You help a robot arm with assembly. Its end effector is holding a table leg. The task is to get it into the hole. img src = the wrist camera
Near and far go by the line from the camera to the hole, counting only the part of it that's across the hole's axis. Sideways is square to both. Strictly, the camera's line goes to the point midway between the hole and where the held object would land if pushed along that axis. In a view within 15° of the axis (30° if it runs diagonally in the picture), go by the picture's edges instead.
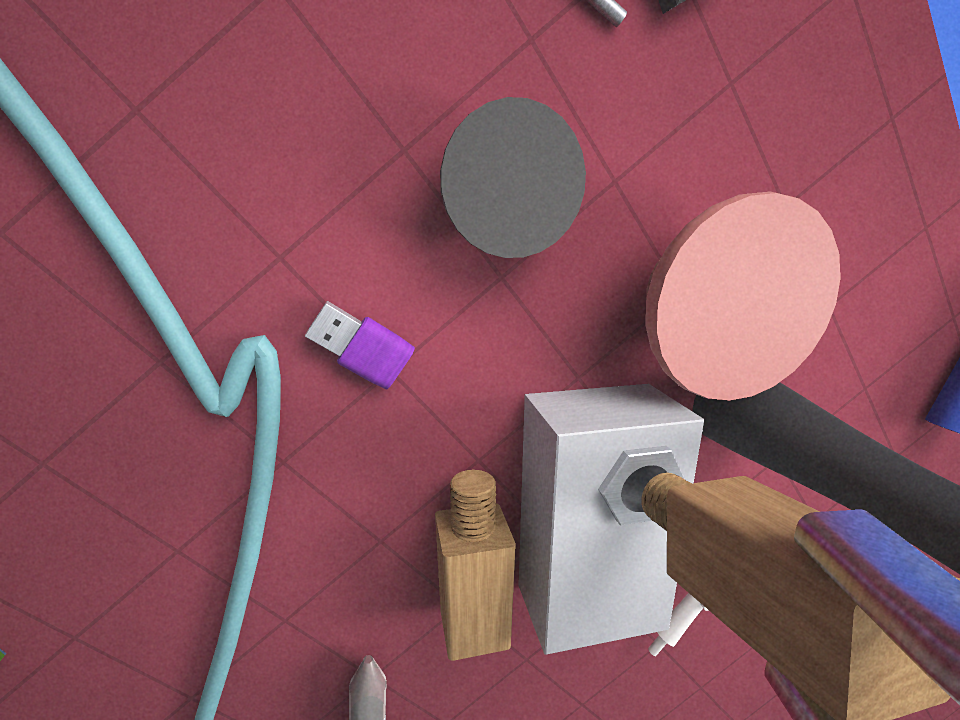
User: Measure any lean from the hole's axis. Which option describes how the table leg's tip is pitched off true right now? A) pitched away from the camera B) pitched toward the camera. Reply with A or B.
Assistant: A

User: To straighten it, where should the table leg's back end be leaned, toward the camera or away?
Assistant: It should be leaned away from the camera.

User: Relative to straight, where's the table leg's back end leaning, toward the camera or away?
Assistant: It's leaning toward the camera.

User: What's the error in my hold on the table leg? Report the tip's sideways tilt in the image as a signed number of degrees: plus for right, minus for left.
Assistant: -9°

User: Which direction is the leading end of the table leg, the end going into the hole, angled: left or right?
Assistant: left

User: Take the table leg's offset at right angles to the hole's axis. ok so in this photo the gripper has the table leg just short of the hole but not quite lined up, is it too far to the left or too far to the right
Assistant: too far to the right
